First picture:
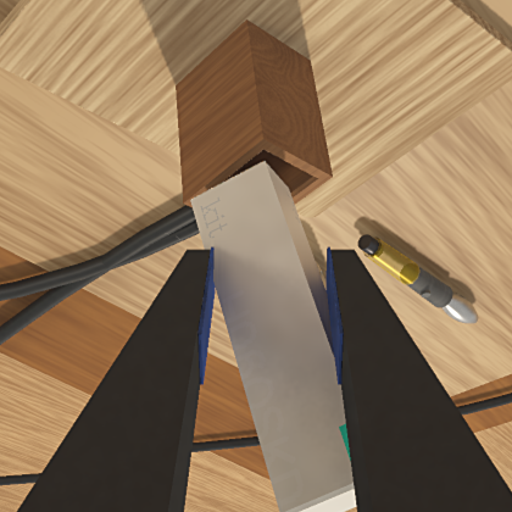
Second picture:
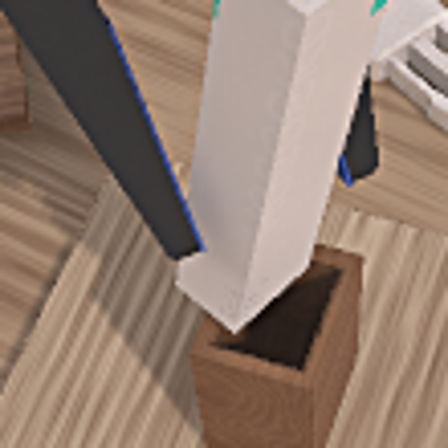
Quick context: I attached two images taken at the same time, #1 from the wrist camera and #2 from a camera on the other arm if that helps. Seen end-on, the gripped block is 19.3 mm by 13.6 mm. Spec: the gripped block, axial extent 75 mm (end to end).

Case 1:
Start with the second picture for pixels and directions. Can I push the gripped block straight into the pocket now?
Not yet. Swing the gripped block's tail end 10° left, pivoting on its leading end. Turn it 21° counterclockwise, as seen from its tail end. Move the gripped block 6.0 mm right and 3.2 mm closer to the camera. Then push it straight in.

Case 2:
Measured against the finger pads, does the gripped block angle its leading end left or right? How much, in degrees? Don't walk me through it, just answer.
left, 16°

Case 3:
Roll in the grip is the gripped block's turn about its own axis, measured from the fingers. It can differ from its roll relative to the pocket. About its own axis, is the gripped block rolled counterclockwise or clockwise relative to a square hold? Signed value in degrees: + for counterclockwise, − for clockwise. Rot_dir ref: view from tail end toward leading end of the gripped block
25

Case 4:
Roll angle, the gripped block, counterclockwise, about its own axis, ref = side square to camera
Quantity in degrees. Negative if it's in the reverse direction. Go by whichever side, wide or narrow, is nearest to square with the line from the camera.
-31

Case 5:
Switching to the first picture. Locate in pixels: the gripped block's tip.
(239, 191)

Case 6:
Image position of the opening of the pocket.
(257, 190)

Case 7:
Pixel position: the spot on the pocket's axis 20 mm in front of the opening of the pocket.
(266, 259)

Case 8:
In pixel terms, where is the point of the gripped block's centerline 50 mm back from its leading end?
(302, 385)

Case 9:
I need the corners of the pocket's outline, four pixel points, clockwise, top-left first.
(202, 201), (264, 152), (313, 178), (252, 224)

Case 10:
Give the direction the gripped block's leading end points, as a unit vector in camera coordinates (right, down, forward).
[-0.27, -0.81, 0.52]

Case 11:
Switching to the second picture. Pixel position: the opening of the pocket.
(278, 303)

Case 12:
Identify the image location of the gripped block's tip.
(241, 278)

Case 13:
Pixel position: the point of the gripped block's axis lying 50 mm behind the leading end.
(285, 80)

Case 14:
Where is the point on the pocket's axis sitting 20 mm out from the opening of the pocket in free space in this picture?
(275, 239)

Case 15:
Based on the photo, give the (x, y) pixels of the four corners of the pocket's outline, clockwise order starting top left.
(255, 241), (341, 265), (302, 369), (213, 342)

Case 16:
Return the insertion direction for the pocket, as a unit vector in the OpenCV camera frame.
[0.01, 0.46, 0.89]

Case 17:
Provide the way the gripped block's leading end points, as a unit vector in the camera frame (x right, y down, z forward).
[-0.16, 0.49, 0.86]

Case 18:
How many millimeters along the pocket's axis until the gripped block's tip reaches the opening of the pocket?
3.9 mm

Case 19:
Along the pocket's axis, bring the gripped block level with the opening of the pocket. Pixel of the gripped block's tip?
(243, 290)

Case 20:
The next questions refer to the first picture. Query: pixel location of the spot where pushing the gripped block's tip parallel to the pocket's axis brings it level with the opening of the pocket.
(238, 178)

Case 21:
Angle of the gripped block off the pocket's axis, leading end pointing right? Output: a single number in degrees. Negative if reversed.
-9

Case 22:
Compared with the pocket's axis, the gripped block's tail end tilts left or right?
right
